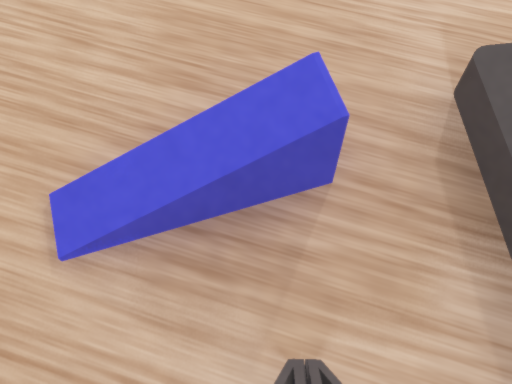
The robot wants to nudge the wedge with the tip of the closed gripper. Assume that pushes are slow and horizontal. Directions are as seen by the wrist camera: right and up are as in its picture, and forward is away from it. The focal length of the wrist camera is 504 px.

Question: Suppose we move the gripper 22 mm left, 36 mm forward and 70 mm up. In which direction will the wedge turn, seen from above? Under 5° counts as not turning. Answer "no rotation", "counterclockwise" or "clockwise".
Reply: counterclockwise
